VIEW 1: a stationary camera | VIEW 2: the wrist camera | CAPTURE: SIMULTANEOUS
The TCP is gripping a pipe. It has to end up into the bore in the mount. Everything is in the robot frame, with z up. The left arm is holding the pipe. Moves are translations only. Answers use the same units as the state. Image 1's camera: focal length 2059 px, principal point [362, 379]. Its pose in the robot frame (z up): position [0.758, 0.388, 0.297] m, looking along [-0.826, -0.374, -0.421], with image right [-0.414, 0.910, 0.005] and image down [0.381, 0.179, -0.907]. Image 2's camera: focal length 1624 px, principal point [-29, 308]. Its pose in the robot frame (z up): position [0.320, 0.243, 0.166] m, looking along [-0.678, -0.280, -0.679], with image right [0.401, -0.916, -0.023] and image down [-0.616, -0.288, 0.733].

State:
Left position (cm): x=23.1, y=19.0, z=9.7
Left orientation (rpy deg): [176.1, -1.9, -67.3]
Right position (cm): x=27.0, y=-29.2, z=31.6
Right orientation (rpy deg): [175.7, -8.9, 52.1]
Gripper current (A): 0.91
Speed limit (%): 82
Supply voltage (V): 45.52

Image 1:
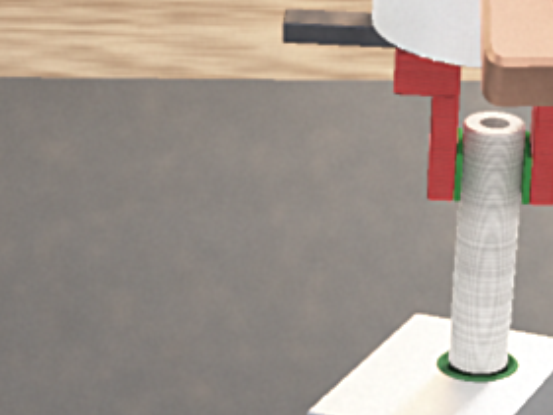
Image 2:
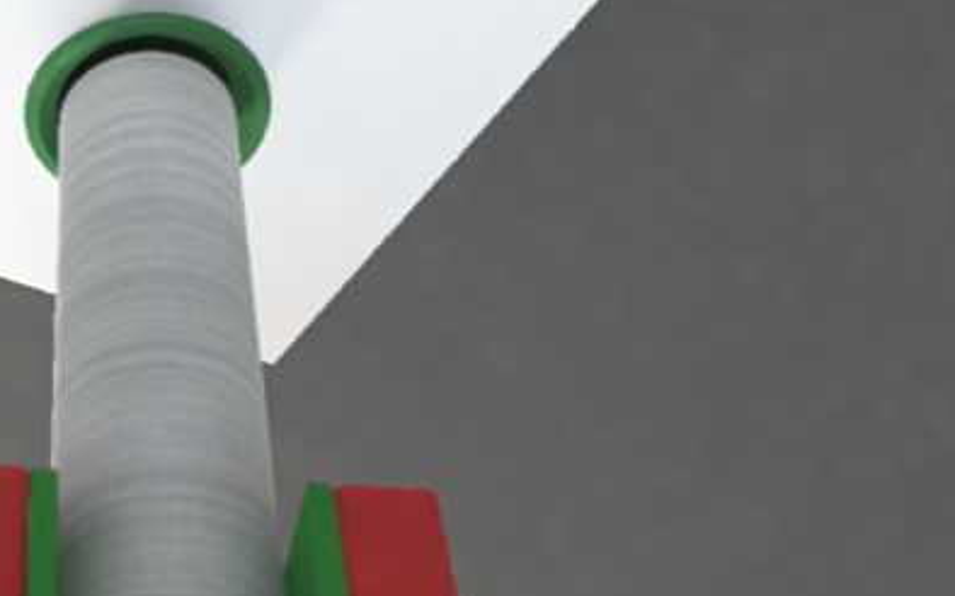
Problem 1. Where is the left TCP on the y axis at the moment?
19.0
